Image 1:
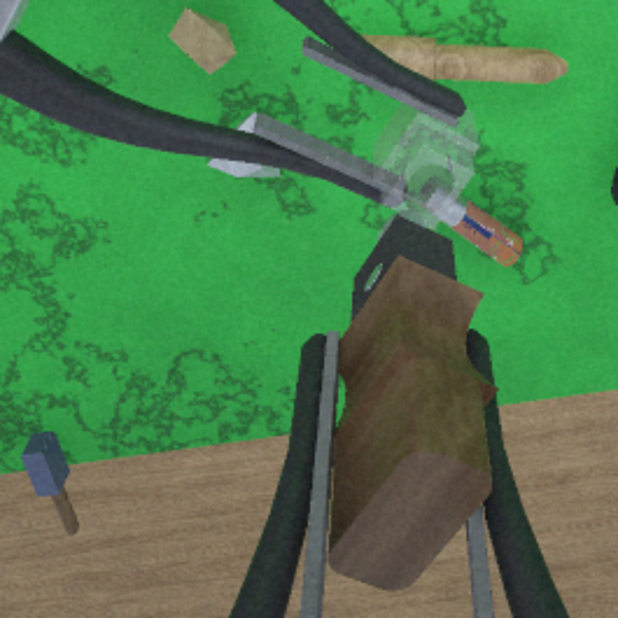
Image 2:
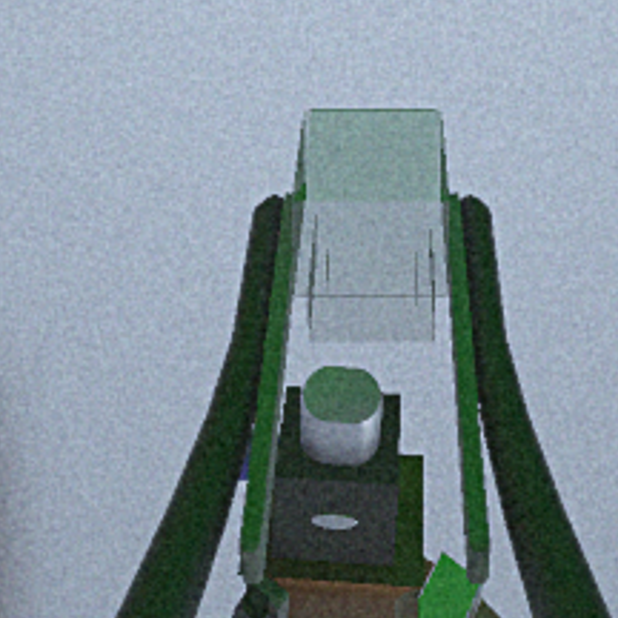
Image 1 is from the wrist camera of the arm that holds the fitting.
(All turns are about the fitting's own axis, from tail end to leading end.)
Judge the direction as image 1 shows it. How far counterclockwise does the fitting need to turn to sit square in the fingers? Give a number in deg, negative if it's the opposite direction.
31
